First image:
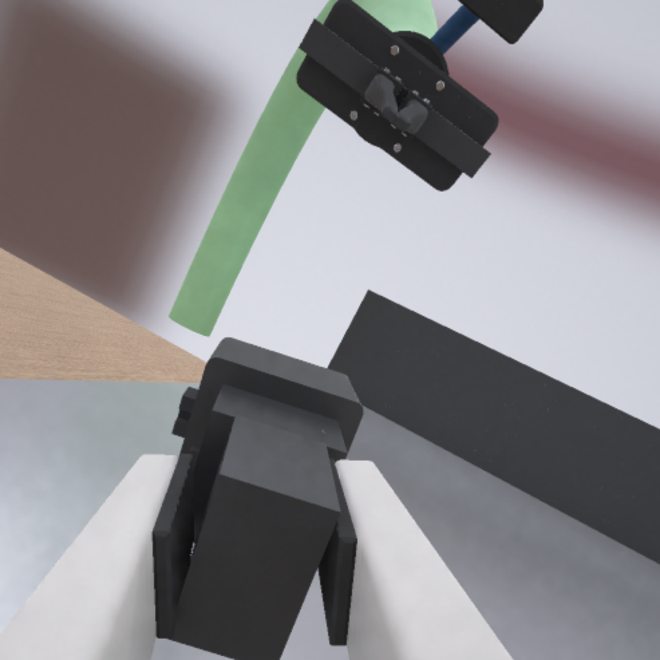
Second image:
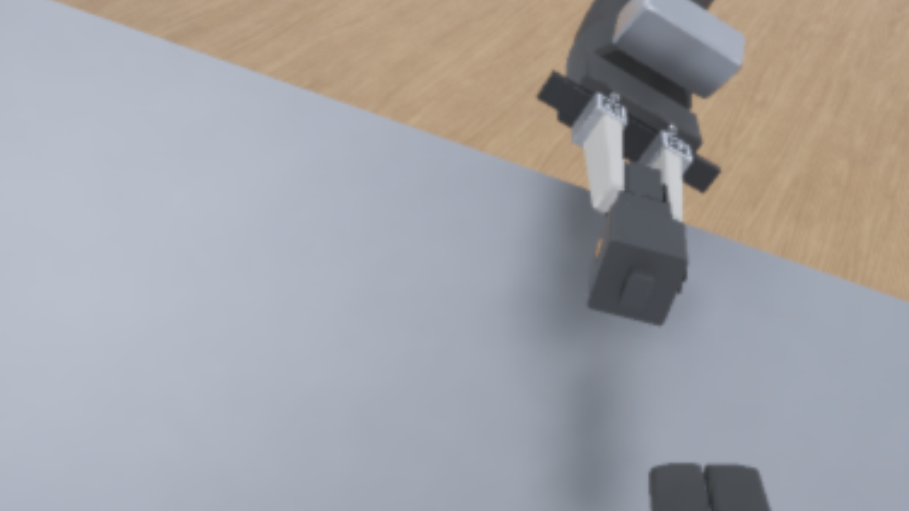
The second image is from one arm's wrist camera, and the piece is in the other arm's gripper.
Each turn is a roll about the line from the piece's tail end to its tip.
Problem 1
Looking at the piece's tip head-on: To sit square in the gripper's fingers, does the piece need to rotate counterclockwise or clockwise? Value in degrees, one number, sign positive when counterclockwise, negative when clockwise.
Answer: -16
